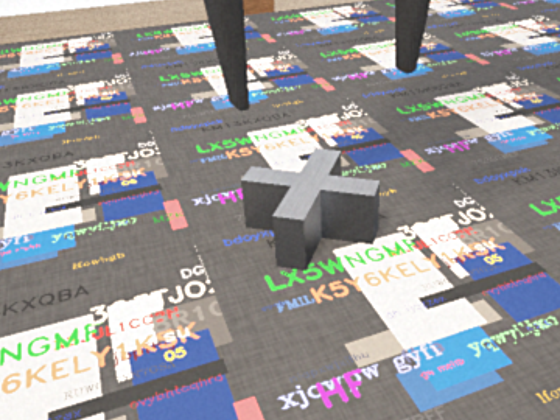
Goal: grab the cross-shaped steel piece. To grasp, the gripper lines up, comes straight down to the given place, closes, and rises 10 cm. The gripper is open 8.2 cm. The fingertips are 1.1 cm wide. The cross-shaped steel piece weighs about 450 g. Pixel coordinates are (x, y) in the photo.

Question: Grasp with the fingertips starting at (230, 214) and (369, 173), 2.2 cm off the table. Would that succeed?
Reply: Yes
